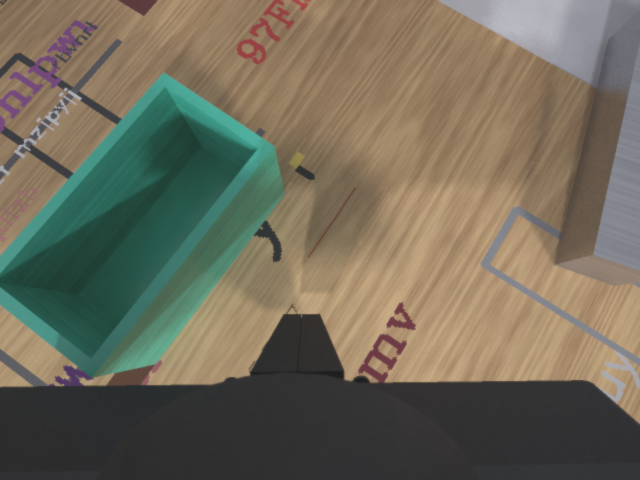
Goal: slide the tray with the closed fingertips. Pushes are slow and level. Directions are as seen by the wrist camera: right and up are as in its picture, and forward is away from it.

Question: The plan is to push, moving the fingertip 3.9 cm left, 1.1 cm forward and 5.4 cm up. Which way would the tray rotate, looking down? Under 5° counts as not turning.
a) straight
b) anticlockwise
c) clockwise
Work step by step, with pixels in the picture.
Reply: The push goes from (302, 329) to (209, 193).
In the picture, it goes mostly up.
The center of mass is at (163, 233). Projected to the push's height, it's at (168, 236).
The push's line passes right of the center of mass.
Pushing up, right of the center of mass, turns it counterclockwise.
Answer: b

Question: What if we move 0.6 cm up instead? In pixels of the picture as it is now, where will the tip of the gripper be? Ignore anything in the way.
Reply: (302, 313)
